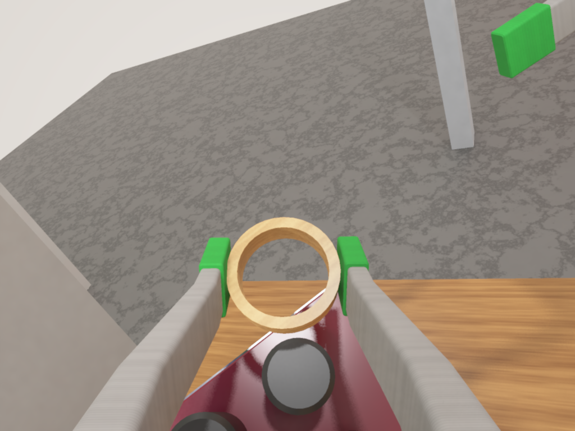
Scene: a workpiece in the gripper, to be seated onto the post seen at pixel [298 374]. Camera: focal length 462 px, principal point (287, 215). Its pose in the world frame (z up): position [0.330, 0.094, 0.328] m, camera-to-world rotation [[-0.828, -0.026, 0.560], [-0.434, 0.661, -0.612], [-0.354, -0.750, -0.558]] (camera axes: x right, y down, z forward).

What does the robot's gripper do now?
Swing the workpiece's rear end 4.3° to the right, pivoting on its leading end. Move the workpiece 4.7 mm to the right and 30.7 mm toward the bottom of the picture. Then push it straight on.
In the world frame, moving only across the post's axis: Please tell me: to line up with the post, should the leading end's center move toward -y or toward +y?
+y
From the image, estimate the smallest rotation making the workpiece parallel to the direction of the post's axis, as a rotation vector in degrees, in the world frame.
[2, -3, 2]
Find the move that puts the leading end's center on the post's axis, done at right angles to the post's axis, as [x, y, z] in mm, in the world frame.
[-11.3, 23.9, -16.2]
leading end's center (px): (285, 279)
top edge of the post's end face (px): (298, 342)
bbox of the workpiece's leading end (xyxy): [232, 229, 338, 333]
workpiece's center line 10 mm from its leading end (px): (283, 271)
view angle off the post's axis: 4.5°
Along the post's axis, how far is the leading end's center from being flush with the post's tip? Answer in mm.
Unclear when looking along the axis: roughly 5 to 23 mm. A side view would help.
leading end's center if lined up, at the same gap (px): (299, 372)
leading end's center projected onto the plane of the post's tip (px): (285, 286)
